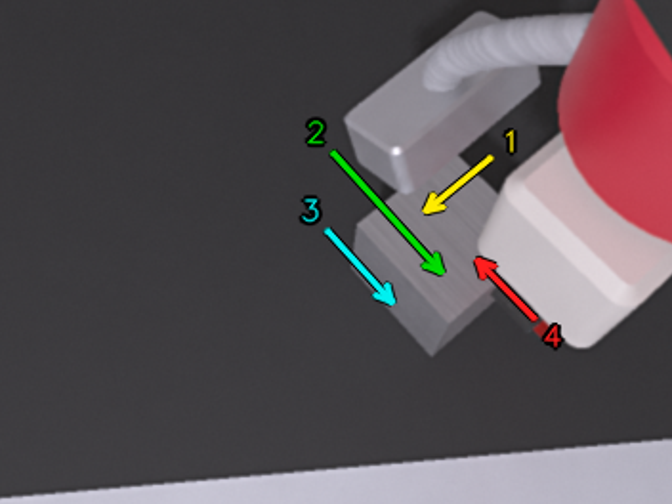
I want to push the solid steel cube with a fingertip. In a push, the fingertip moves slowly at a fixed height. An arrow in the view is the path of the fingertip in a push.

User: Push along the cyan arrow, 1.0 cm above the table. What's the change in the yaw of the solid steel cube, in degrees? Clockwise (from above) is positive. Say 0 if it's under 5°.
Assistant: -41
